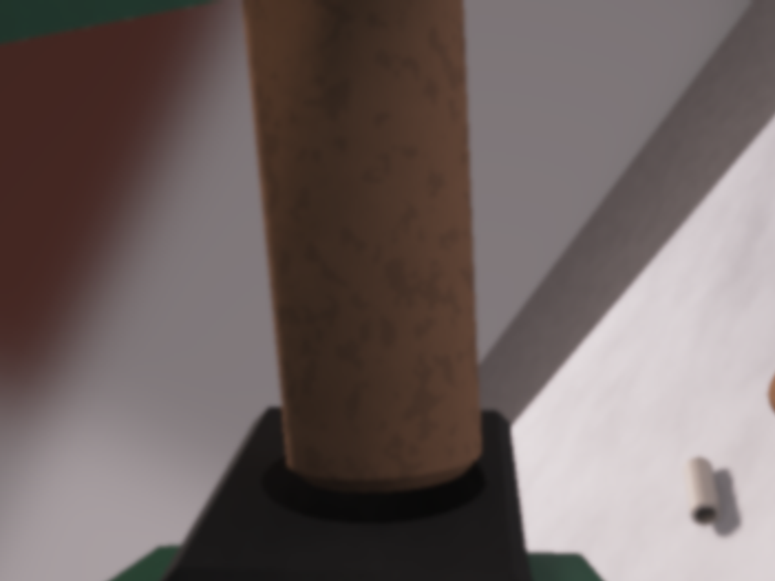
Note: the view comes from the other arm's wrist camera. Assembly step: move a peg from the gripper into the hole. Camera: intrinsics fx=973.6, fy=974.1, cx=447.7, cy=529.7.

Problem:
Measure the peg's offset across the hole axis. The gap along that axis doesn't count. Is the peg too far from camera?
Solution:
No
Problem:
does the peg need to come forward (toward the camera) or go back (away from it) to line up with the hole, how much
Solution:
back, 2.3 mm
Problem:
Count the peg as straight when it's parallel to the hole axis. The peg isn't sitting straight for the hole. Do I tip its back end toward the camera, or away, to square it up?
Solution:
Toward
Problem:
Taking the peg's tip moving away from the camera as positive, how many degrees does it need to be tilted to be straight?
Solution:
9°
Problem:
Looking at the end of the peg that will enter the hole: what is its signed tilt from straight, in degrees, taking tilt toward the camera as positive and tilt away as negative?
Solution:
9°
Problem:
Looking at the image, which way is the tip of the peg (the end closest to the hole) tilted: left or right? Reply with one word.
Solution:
right
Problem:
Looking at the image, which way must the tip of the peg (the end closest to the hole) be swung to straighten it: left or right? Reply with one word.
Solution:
left
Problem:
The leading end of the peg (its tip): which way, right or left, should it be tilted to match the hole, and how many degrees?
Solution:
Left, 3°
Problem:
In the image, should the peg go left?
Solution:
Yes
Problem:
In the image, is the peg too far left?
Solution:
No
